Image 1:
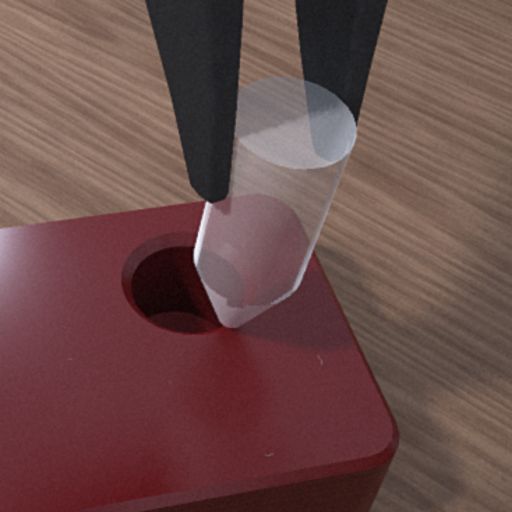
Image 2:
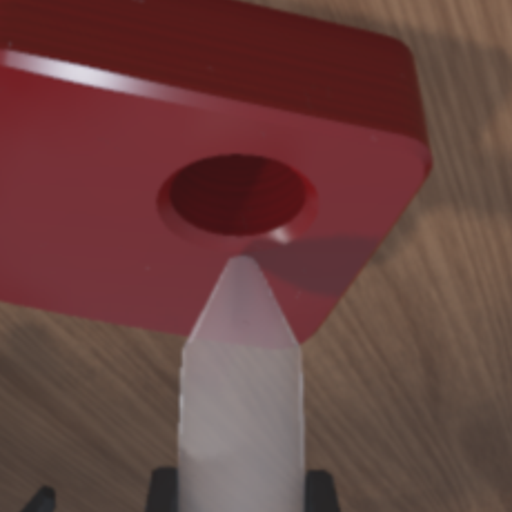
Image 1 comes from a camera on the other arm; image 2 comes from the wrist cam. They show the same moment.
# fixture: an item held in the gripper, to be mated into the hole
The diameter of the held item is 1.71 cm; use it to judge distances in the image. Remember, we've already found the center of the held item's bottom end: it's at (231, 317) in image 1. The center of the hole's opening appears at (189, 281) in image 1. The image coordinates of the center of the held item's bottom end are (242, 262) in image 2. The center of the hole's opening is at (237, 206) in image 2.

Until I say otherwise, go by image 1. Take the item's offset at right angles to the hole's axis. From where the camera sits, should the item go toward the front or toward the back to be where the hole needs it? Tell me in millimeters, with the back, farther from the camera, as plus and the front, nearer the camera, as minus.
+8.2 mm

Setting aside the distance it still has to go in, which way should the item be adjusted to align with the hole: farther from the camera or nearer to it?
Farther

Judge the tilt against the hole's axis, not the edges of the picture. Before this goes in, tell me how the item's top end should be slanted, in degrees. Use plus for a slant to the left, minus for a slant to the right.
+4°

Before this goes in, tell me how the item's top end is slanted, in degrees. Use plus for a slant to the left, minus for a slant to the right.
-4°

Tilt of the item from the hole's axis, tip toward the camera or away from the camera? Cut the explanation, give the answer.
away

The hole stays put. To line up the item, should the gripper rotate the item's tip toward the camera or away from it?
Rotate the tip 4° toward the camera.

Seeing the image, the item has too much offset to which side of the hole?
The right

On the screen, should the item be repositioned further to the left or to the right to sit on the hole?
It should be repositioned further to the left.
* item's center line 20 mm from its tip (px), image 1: (254, 242)
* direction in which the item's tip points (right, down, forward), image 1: [-0.08, 0.60, 0.80]
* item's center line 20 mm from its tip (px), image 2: (241, 383)
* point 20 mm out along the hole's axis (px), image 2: (236, 325)
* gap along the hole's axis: 2.1 mm
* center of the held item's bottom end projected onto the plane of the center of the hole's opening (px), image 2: (242, 251)
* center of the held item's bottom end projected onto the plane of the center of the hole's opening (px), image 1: (229, 325)

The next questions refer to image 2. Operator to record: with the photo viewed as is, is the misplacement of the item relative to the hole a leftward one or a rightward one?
Rightward

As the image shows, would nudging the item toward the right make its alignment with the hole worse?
Yes
